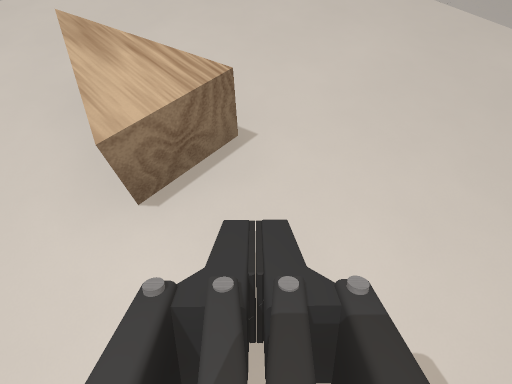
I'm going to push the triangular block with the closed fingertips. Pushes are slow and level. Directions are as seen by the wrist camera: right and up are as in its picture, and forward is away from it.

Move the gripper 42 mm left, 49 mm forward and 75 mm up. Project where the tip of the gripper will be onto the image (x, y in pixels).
(177, 91)

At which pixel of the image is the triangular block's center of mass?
(140, 101)

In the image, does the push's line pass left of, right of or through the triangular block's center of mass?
Right of it

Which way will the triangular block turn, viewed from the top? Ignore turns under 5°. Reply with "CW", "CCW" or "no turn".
CCW

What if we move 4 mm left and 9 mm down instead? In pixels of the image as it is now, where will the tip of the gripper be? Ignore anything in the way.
(245, 274)
